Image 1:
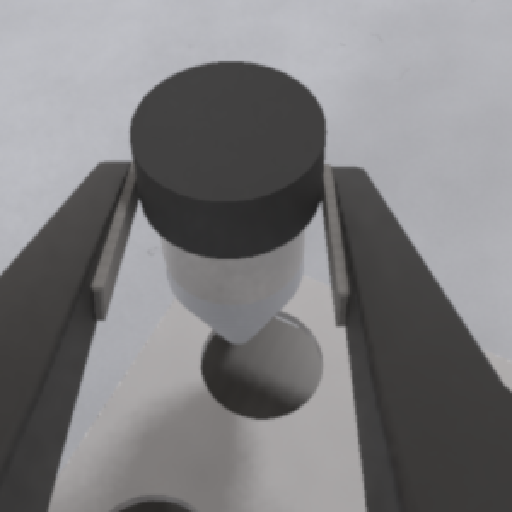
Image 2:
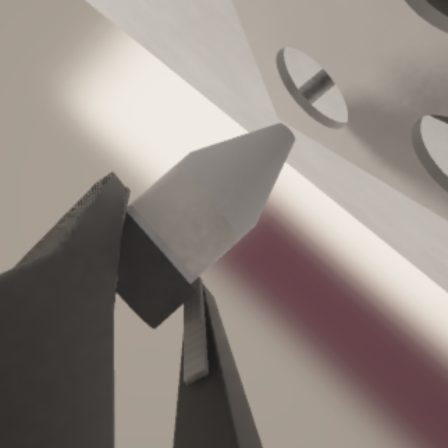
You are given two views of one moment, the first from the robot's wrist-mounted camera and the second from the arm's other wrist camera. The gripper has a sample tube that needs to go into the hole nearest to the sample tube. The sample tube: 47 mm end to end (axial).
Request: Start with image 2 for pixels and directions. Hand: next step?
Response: Move the sample tube 3.7 mm up in the image and 1.5 mm towards the camera. Then guide it straight in.

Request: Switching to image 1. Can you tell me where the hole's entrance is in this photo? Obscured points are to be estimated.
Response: (261, 360)

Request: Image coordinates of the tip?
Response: (238, 330)

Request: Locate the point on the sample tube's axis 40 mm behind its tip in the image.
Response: (229, 162)

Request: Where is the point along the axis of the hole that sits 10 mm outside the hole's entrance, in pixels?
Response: (263, 328)

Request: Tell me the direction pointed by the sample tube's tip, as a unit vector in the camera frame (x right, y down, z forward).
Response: [0.02, 0.71, 0.70]

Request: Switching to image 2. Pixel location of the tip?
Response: (286, 132)

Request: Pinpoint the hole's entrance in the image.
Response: (310, 89)

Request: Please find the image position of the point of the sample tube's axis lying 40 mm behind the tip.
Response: (140, 260)

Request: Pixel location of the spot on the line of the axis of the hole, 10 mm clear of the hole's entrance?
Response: (274, 119)

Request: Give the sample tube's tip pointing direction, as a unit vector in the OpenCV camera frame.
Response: [0.75, -0.66, 0.09]

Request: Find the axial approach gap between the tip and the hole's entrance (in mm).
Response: 9.2 mm

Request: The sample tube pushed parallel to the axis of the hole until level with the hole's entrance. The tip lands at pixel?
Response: (319, 104)

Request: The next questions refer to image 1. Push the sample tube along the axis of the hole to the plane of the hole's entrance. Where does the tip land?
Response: (238, 359)
